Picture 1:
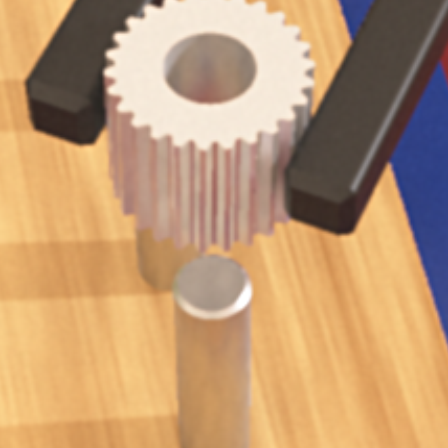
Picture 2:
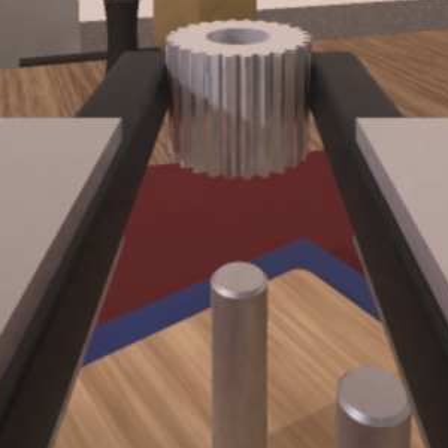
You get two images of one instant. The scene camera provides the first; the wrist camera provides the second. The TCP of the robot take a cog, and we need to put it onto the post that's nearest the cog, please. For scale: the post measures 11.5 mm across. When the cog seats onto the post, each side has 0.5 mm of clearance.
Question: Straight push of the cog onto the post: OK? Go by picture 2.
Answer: Yes. It's lined up and straight, so slide it straight on.
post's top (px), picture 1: x=211, y=283
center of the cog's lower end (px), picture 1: x=208, y=173
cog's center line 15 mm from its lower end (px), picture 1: x=209, y=103
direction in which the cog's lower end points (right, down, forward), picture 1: [0.01, 0.59, 0.81]
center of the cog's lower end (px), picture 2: x=239, y=145
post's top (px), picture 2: x=239, y=276
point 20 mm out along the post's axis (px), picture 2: x=239, y=182
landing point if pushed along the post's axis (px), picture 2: x=239, y=275
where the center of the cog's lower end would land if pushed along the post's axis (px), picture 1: x=211, y=284
